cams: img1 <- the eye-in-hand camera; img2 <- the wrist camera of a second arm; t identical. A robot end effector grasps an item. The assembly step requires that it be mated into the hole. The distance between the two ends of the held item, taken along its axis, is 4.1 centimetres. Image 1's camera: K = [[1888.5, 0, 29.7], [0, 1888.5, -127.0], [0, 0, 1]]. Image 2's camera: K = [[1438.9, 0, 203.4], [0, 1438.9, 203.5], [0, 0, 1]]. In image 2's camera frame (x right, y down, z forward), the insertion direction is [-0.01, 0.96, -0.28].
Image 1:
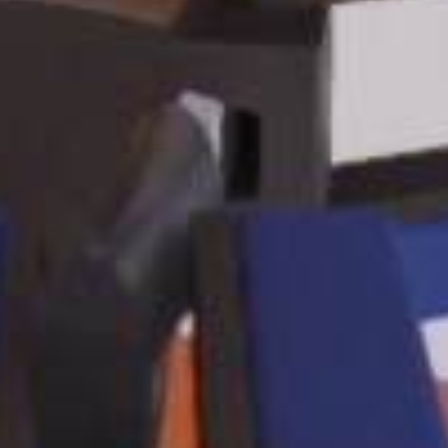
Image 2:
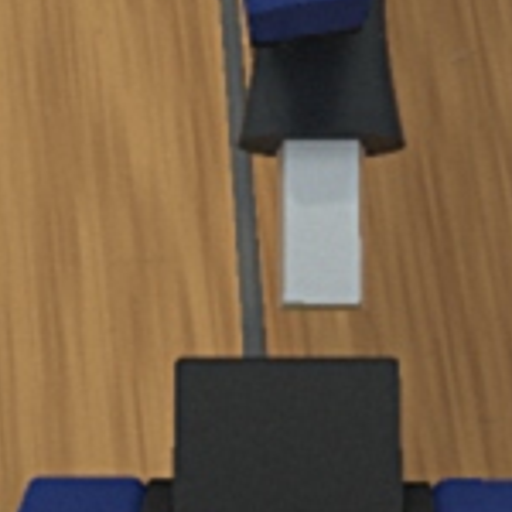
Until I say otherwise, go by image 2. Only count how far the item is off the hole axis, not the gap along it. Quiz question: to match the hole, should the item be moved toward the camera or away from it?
Toward it
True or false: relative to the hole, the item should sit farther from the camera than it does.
False
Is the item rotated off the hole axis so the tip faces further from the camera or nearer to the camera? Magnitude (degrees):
2.1 degrees nearer
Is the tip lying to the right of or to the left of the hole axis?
right
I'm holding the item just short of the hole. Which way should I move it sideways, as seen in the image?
Left.
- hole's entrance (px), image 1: (240, 155)
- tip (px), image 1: (203, 142)
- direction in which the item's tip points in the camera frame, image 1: [0.24, -0.17, 0.96]
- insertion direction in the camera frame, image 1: [0.20, -0.18, 0.96]
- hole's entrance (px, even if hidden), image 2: (287, 368)
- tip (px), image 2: (321, 306)
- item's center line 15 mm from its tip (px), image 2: (321, 136)
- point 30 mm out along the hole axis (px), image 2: (287, 21)
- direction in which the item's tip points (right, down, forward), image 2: [-0.02, 0.95, -0.31]
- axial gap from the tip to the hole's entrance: 6 mm
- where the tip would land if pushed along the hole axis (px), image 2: (322, 373)
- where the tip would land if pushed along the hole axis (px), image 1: (211, 118)
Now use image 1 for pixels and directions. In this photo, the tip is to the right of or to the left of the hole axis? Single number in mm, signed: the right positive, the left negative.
-3
